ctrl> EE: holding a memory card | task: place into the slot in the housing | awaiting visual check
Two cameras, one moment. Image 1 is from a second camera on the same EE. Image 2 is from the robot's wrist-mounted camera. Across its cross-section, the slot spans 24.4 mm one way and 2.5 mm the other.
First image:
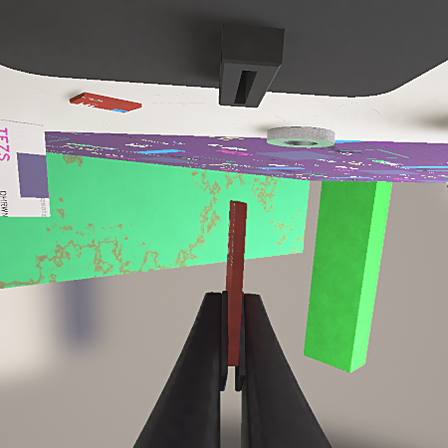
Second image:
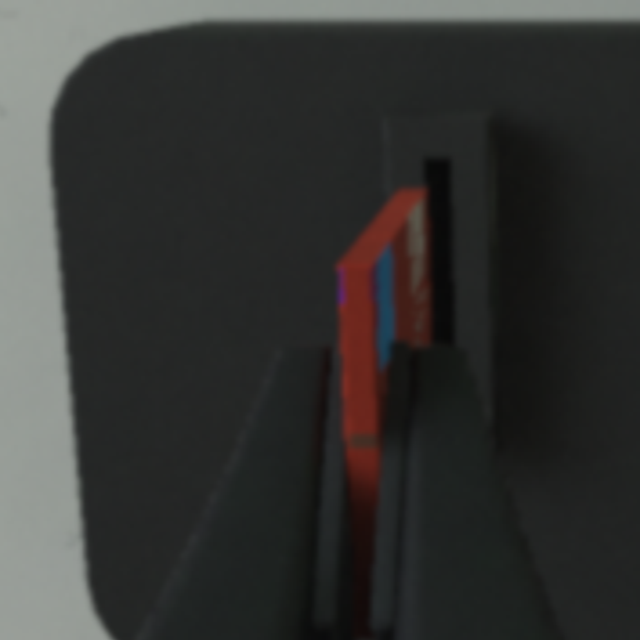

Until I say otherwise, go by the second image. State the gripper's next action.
It's lined up and straight, so guide it straight in.
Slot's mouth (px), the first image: [243, 89]
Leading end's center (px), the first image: [237, 201]
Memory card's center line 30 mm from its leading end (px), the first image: [230, 336]
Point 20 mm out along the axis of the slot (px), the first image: [238, 195]
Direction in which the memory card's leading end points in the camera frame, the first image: [0.05, -0.97, -0.25]
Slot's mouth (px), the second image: [441, 293]
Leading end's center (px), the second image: [418, 342]
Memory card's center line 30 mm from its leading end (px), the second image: [367, 449]
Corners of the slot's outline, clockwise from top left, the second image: [423, 156], [451, 156], [458, 424], [430, 424]
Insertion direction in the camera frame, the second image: [0.00, -0.28, 0.96]
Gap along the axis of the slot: 21.1 mm
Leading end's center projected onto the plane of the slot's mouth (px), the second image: [441, 291]
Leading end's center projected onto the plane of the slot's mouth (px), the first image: [243, 90]
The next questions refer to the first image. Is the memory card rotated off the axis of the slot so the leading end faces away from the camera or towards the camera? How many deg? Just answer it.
Away, 0.1°
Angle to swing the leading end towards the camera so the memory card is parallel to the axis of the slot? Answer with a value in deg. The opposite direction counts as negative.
0.1
